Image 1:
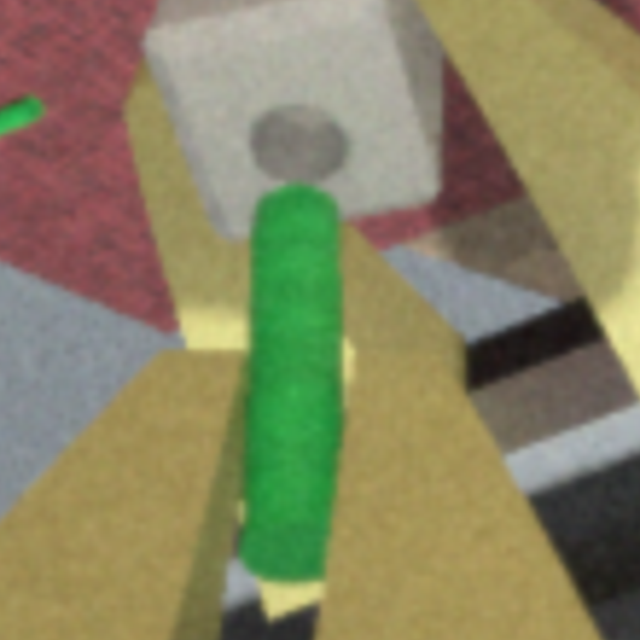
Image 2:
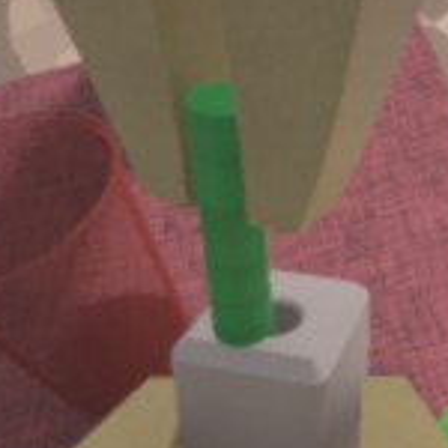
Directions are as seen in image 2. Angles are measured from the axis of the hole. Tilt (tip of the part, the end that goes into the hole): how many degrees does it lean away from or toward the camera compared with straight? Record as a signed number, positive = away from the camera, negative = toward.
10°
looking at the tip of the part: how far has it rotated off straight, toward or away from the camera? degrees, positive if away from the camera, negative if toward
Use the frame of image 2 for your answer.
+10°
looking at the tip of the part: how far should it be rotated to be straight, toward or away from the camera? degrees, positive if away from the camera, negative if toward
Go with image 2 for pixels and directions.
-10°
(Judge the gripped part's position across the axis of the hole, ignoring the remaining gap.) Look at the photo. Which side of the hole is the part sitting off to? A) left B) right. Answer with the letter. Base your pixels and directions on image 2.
A
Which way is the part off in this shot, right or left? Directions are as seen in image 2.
It's off to the left.
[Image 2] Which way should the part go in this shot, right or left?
It should go right.
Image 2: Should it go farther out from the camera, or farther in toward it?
Farther out from the camera, 3.7 mm.
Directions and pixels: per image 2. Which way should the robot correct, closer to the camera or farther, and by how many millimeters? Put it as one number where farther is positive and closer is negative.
+3.7 mm
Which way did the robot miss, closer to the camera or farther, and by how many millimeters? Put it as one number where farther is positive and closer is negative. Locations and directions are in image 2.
-3.7 mm
